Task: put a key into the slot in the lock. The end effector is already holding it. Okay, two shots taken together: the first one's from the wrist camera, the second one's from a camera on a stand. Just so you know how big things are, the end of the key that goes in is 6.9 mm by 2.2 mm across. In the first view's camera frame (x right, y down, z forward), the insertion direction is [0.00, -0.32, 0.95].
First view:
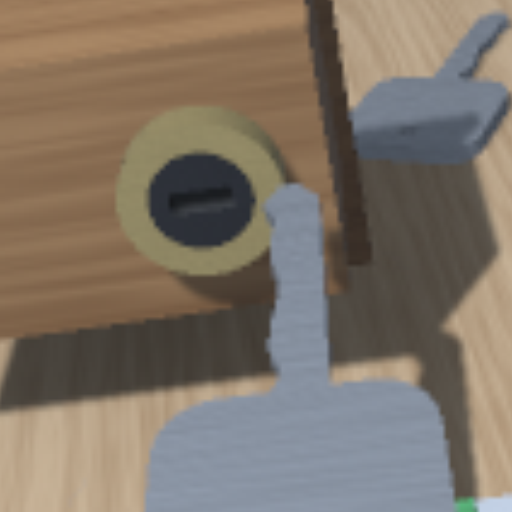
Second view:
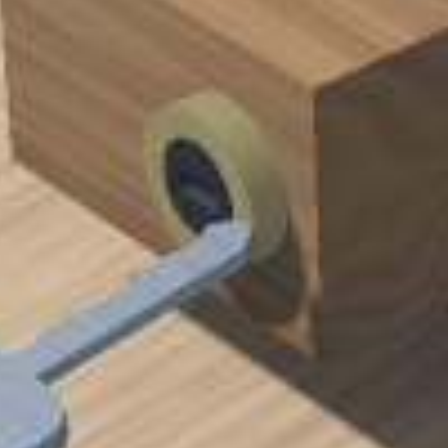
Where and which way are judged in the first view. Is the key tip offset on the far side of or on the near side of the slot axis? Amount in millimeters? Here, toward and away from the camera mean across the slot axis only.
2.4 mm to the near side
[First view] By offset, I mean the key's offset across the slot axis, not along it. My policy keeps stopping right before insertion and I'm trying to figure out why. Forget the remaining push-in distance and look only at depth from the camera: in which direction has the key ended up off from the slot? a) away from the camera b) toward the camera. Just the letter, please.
b
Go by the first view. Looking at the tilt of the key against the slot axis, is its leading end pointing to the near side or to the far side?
near side
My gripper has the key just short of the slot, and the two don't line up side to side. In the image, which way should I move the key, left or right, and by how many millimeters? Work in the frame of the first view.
Left, 10.5 mm
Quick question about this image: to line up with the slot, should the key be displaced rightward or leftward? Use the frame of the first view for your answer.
It should be displaced leftward.
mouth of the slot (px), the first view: [201, 201]
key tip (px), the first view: [290, 192]
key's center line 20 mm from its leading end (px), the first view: [293, 307]
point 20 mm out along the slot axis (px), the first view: [190, 295]
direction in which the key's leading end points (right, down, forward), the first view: [-0.01, -0.44, 0.90]
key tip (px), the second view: [247, 231]
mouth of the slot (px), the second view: [197, 190]
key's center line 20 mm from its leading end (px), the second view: [109, 315]
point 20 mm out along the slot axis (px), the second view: [58, 254]
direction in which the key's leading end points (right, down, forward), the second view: [0.78, -0.51, 0.37]
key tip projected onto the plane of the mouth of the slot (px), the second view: [256, 227]
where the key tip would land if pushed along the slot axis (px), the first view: [290, 187]
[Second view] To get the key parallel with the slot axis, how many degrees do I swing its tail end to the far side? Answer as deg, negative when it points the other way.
-5
